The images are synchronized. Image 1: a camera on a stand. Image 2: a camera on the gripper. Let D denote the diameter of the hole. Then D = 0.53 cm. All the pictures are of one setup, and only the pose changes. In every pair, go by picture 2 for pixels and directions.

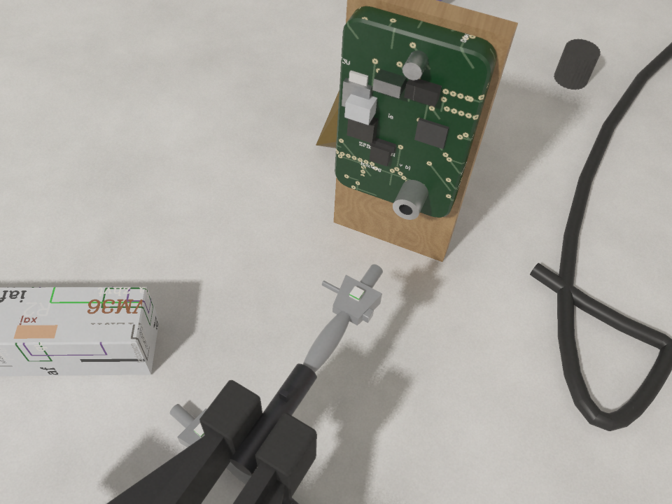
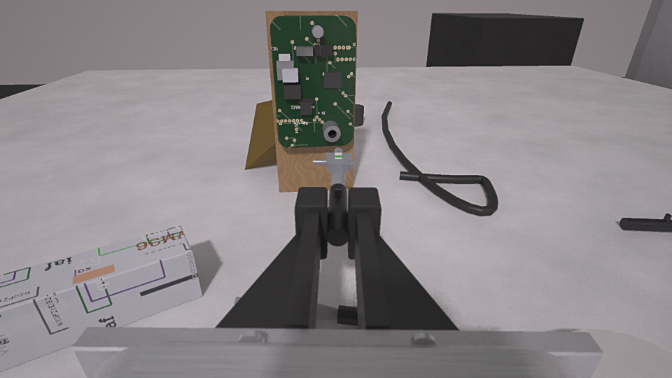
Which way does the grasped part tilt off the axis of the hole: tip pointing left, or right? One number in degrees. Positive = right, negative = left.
7
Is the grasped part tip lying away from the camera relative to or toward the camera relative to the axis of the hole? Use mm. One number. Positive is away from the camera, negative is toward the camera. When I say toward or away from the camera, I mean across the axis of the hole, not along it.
0
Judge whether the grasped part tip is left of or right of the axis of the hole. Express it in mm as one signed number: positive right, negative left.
0
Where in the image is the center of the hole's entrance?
(332, 134)
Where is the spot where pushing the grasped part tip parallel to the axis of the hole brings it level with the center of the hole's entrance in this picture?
(332, 134)
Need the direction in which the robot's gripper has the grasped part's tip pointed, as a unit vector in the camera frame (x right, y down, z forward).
[0.01, -0.47, 0.88]

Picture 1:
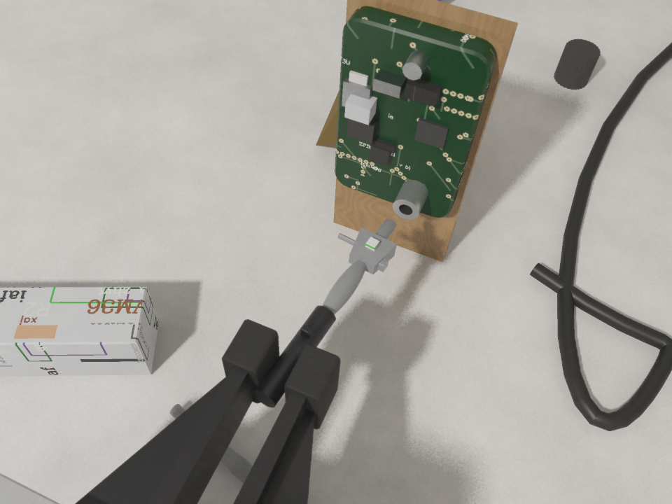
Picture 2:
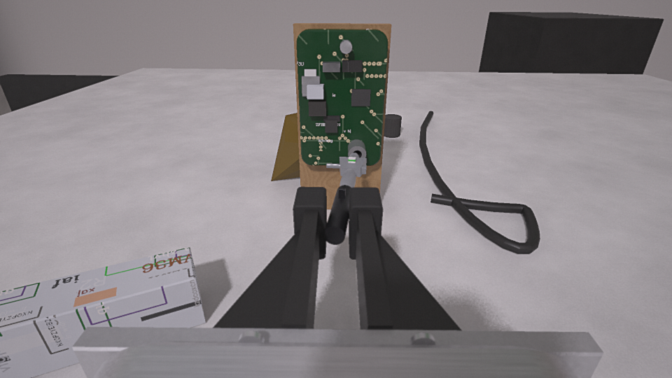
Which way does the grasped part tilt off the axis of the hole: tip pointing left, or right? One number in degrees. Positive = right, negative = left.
7
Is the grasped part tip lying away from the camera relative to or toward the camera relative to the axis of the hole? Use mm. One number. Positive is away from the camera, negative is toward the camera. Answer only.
-3
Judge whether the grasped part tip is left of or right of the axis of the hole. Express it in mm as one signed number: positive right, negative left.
-2
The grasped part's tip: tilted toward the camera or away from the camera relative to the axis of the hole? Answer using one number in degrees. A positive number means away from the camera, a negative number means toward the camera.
3
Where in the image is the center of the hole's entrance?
(357, 154)
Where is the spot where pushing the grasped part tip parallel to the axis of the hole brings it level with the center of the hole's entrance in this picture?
(353, 149)
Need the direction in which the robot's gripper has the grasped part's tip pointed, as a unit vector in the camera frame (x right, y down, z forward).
[0.13, -0.42, 0.90]

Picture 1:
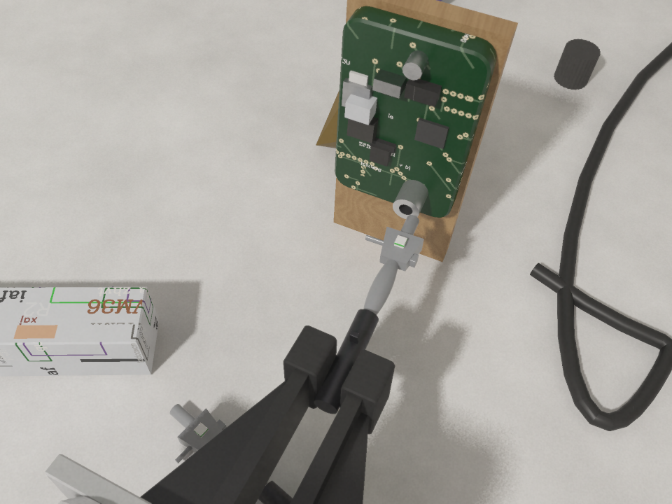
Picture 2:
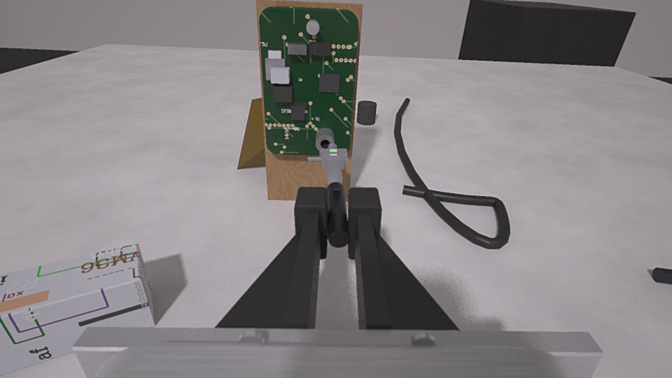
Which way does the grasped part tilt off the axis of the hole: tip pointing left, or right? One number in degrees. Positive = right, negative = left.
0
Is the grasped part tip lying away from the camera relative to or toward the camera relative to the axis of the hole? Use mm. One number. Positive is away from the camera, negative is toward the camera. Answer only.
1
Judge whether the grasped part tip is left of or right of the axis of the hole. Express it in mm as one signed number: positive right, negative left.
4
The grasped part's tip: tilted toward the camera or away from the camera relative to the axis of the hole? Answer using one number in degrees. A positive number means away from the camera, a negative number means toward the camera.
0
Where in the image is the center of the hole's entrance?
(325, 144)
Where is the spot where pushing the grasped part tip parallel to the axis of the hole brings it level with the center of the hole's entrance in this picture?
(332, 145)
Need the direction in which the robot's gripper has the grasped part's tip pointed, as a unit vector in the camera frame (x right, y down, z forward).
[-0.04, -0.50, 0.86]

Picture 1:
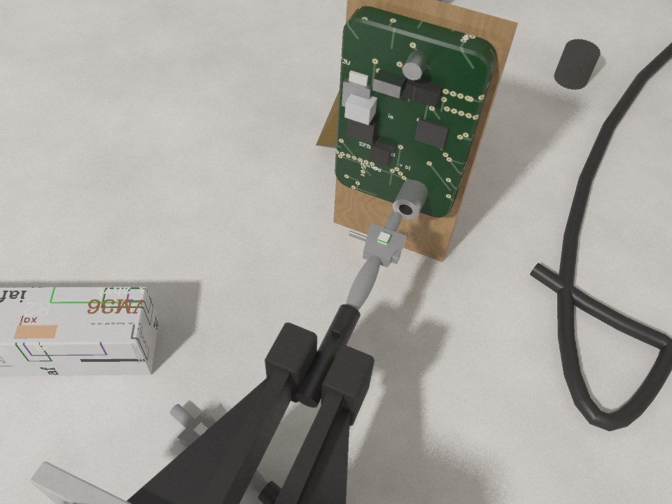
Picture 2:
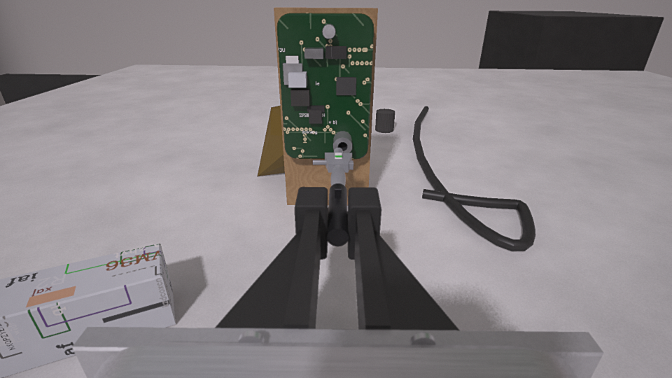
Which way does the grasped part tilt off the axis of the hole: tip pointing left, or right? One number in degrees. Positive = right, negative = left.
0
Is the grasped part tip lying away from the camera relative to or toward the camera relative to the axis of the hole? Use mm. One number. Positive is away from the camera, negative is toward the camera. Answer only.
2
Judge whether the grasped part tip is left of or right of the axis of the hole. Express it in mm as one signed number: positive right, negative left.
-2
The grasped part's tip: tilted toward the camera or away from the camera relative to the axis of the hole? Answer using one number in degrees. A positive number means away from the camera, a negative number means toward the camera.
0
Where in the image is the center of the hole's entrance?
(342, 146)
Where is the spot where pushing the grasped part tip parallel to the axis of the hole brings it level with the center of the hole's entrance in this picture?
(338, 149)
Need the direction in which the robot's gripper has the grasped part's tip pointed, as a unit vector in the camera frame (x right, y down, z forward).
[0.01, -0.47, 0.88]

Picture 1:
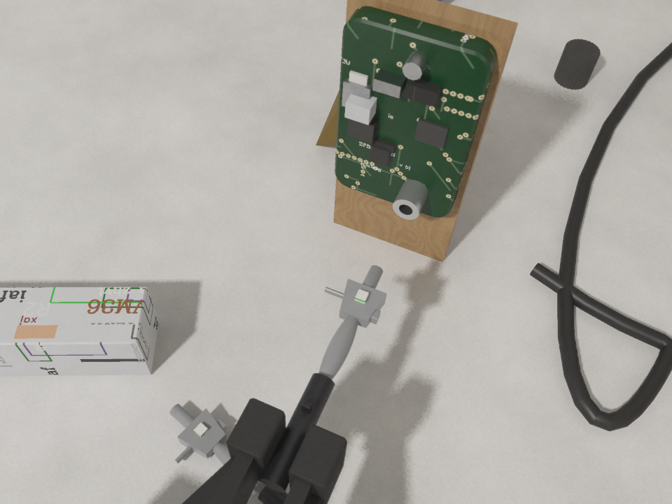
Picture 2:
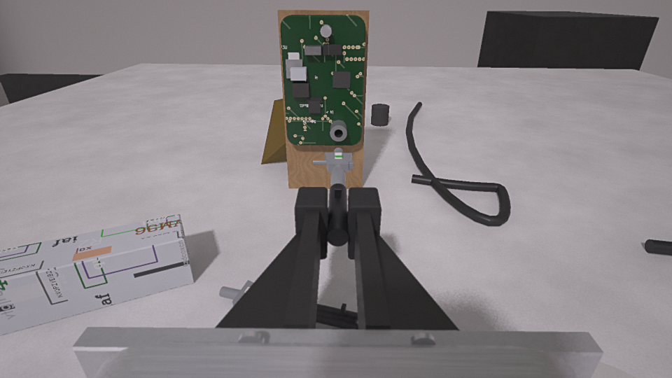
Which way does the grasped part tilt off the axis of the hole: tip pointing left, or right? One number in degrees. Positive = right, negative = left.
0
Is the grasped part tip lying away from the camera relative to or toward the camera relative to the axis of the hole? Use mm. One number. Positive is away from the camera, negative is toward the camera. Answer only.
0
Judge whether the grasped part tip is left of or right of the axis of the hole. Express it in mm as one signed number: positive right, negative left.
0
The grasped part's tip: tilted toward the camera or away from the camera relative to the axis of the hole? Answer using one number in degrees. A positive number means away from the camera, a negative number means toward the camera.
0
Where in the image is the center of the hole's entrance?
(338, 133)
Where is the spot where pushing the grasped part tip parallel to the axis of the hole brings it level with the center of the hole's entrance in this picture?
(338, 133)
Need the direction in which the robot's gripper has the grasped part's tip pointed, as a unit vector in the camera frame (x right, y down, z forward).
[0.01, -0.47, 0.88]
